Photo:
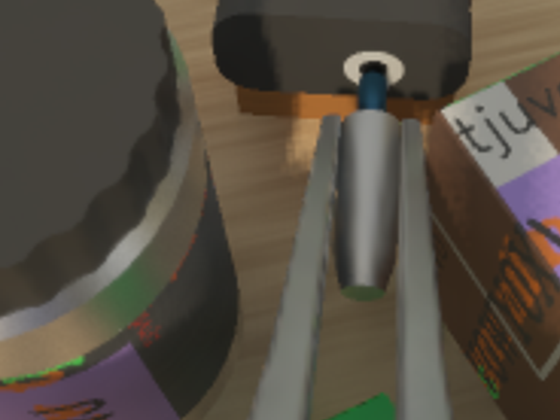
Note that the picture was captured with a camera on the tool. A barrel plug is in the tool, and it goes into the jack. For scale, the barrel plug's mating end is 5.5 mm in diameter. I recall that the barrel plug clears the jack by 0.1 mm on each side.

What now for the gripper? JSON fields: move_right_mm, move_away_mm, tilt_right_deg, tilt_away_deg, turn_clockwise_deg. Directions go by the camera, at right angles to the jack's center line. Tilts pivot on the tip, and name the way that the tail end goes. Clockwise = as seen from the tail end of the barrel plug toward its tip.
{"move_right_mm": 0.0, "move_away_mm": 0.0, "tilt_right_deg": 0, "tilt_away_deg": 0, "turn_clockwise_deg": 0}
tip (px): (373, 77)
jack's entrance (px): (373, 69)
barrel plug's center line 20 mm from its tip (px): (368, 169)
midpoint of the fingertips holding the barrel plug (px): (370, 133)
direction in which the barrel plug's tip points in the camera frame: [0.05, -0.77, 0.64]
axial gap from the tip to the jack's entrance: 2.0 mm
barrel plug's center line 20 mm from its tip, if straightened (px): (368, 169)
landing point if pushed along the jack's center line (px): (373, 69)
